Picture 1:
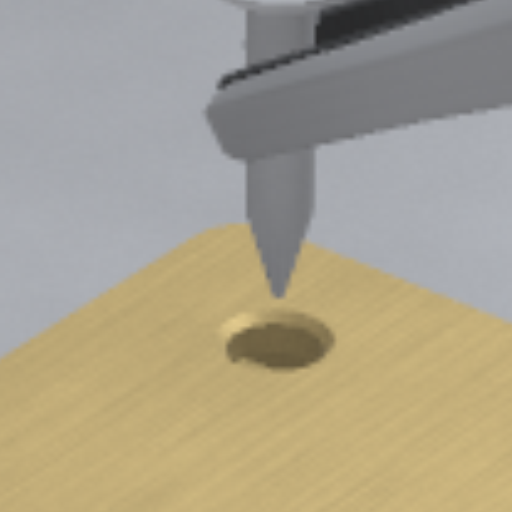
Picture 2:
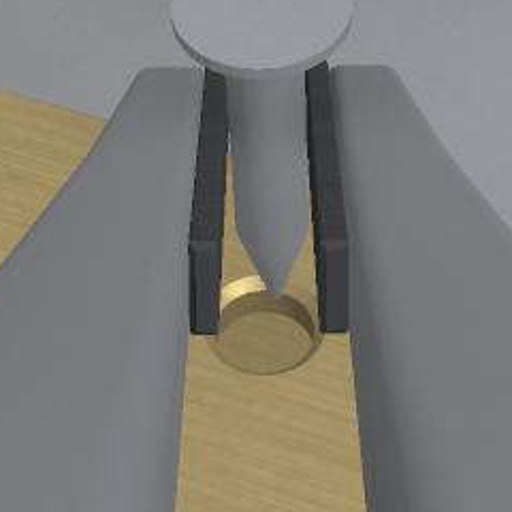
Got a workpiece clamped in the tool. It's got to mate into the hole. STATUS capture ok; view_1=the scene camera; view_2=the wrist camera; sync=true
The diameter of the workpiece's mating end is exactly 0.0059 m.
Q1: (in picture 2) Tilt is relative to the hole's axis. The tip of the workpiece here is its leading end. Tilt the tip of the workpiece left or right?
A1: Left
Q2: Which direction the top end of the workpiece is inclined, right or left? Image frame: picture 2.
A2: It is inclined to the left.
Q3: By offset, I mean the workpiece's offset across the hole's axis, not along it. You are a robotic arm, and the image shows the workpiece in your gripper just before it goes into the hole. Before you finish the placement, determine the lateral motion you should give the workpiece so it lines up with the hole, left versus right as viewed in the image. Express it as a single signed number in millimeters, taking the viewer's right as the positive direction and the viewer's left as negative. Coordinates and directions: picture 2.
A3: -1 mm
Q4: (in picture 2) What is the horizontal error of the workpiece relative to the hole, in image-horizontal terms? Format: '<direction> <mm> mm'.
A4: right 1 mm
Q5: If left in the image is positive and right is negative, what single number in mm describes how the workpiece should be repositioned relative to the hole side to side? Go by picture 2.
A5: +1 mm
